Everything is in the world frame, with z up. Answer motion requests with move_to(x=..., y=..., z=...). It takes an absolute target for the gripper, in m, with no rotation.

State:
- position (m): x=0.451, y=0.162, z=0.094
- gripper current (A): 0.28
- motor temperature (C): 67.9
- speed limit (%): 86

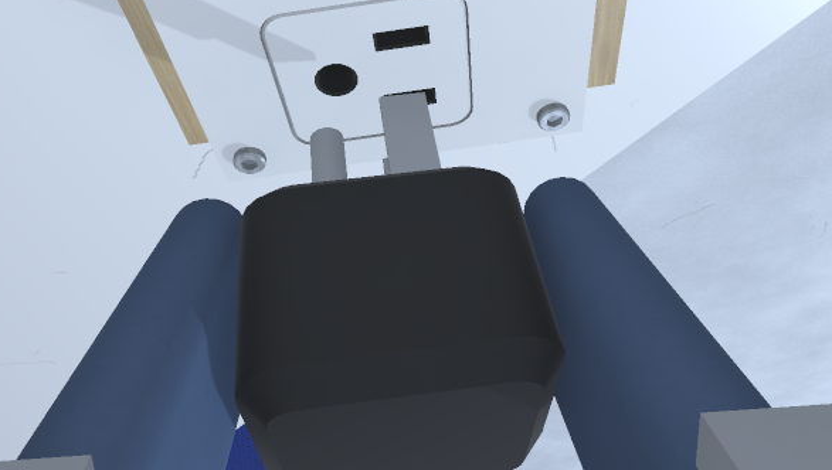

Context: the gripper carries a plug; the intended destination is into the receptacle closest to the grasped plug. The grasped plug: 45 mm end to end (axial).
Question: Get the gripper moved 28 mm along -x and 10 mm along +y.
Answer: move_to(x=0.423, y=0.172, z=0.094)
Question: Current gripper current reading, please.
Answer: 0.28 A
